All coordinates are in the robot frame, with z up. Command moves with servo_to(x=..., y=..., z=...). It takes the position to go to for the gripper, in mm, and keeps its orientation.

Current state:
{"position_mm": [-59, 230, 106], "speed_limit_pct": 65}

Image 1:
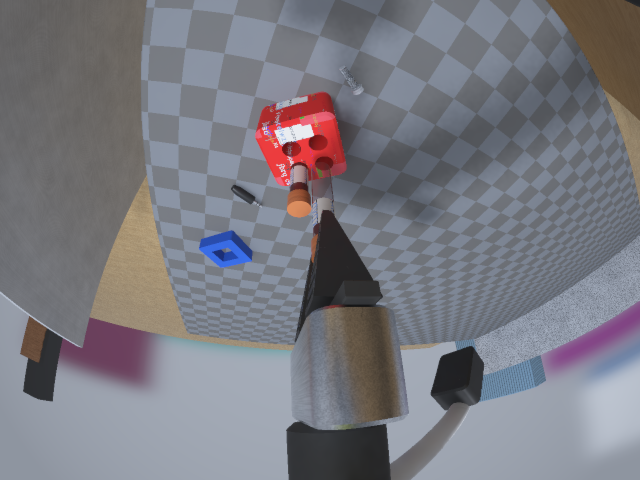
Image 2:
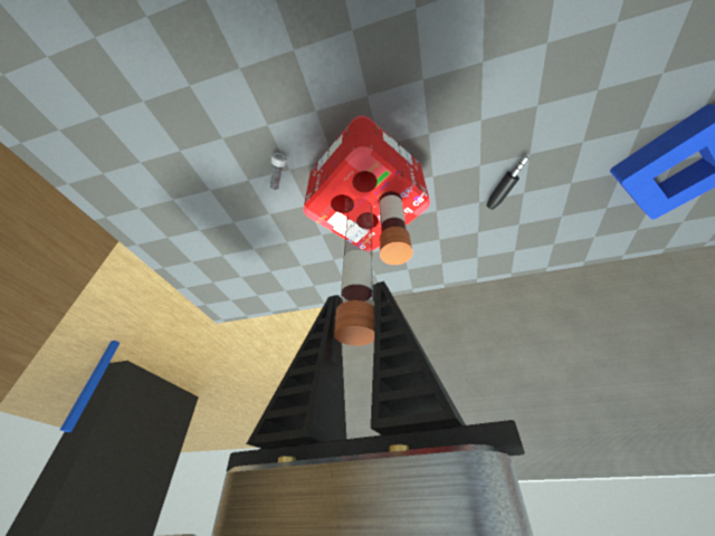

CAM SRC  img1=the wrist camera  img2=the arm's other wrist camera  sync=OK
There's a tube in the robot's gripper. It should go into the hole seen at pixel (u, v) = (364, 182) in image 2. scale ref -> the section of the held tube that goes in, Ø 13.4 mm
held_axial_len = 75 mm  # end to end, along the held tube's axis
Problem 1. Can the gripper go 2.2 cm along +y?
servo_to(x=-59, y=252, z=106)

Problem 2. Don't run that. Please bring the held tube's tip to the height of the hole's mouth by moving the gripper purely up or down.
servo_to(x=-59, y=230, z=92)
